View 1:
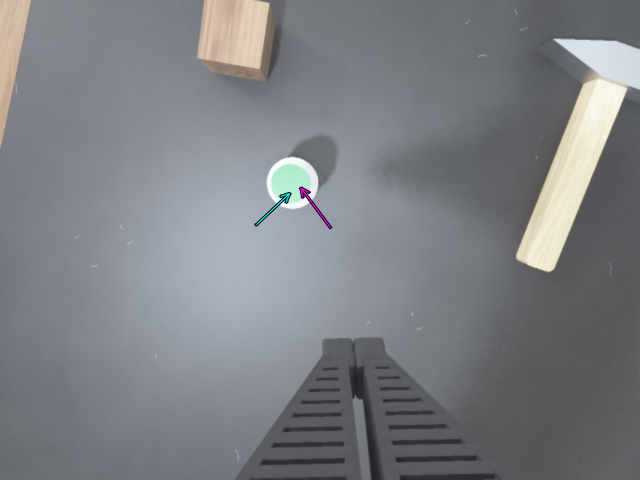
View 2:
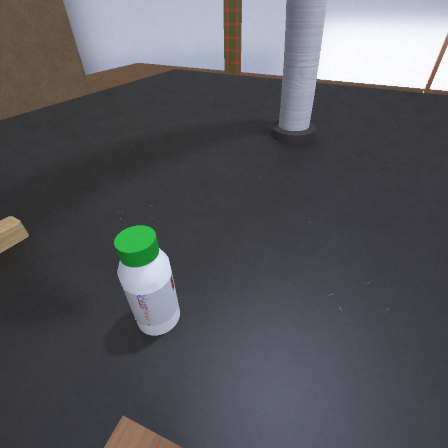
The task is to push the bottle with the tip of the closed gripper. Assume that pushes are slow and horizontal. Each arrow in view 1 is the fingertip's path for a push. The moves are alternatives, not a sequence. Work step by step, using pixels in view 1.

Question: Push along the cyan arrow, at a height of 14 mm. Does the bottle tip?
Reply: Center of mass: [294, 182]
Path: [256, 224] to [289, 193]
The push is 14 mm up, and the edge of the base is 19 mm past the center of mass.
Tipping takes table friction over about 1.4, and most tables have less.
Answer: No.

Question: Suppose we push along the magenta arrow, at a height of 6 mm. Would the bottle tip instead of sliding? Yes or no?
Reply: Center of mass: [294, 182]
Path: [330, 227] to [301, 188]
The push is 6 mm up, and the edge of the base is 19 mm past the center of mass.
Tipping takes table friction over about 3.2, and most tables have less.
Answer: No
